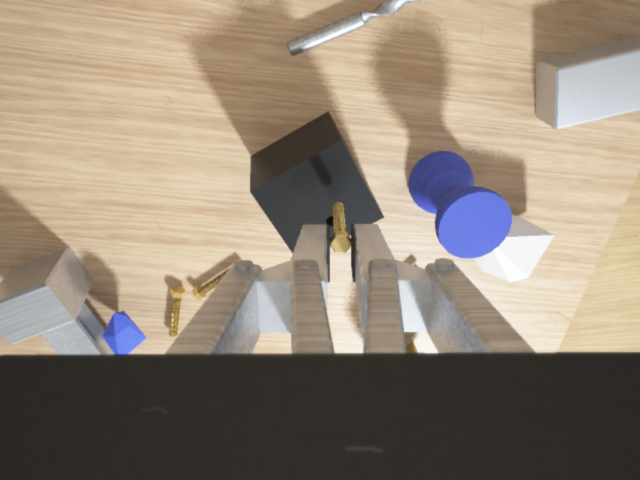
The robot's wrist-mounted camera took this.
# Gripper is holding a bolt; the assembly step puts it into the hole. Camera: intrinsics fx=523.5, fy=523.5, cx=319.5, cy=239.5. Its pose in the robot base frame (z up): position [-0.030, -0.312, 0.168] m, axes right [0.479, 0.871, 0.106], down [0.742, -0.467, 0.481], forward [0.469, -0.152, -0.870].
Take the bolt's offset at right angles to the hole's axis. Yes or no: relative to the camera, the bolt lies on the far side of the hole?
No

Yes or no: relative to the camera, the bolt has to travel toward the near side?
No

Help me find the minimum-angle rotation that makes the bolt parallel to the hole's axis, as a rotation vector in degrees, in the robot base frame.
[-5, 3, 0]
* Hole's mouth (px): (331, 221)

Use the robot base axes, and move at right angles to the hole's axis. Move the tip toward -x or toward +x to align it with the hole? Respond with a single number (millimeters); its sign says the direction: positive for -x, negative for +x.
-7
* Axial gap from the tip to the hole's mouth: 6 mm
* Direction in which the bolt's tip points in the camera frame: [0.00, -0.48, 0.88]

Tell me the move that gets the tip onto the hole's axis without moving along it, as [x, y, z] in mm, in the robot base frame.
[7.0, -5.5, 0.0]

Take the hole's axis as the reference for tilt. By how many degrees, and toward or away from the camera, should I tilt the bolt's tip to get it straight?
2 degrees, toward the camera.

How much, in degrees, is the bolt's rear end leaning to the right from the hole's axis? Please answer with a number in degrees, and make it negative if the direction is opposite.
-6

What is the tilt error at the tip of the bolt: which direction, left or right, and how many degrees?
Right, 6°
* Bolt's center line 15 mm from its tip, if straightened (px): (344, 226)
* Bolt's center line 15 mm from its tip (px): (339, 226)
